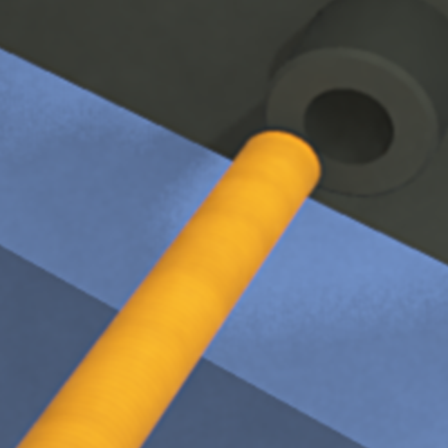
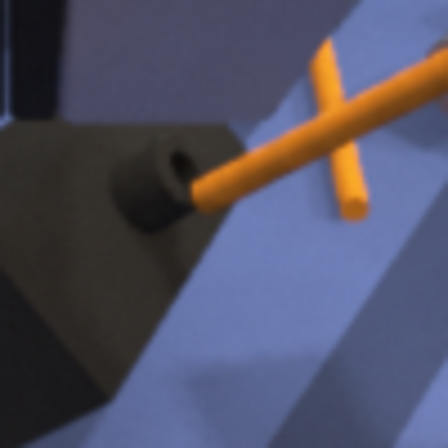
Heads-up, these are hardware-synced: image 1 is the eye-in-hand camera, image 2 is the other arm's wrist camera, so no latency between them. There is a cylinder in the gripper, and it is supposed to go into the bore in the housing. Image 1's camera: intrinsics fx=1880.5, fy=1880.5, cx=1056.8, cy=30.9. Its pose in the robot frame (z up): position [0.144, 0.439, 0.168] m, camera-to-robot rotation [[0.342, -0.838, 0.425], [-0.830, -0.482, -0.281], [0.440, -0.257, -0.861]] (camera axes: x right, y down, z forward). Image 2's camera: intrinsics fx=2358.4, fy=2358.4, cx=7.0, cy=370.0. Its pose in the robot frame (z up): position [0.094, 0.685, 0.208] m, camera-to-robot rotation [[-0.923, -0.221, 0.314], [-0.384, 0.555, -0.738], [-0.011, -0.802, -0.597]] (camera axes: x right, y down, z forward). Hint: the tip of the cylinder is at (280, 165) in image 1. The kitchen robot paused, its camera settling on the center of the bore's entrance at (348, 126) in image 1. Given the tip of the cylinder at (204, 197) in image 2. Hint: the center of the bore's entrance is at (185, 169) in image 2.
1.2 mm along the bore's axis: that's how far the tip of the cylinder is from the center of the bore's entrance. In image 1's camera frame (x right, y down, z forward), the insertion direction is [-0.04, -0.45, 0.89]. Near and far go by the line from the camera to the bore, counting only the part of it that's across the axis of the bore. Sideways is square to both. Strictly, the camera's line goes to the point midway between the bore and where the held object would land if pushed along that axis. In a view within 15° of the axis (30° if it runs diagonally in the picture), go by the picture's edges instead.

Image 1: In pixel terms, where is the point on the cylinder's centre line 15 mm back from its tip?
(178, 309)
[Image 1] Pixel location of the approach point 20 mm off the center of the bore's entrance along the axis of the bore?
(233, 319)
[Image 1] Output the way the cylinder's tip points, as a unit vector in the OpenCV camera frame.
[0.00, -0.45, 0.89]
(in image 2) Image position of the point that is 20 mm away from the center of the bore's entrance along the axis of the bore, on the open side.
(304, 100)
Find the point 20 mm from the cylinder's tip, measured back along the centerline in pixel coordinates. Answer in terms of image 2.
(325, 134)
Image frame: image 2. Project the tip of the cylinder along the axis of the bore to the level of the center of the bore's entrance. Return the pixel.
(197, 201)
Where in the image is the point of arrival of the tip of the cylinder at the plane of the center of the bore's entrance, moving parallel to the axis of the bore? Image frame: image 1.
(287, 154)
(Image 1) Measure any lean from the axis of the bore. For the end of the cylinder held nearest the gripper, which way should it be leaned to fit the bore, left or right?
right
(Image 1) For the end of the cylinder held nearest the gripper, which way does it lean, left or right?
left
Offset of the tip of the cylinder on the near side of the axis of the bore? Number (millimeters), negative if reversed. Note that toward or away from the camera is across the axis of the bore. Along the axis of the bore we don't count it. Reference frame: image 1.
-3.9
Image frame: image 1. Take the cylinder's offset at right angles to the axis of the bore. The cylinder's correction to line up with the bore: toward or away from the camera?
Toward
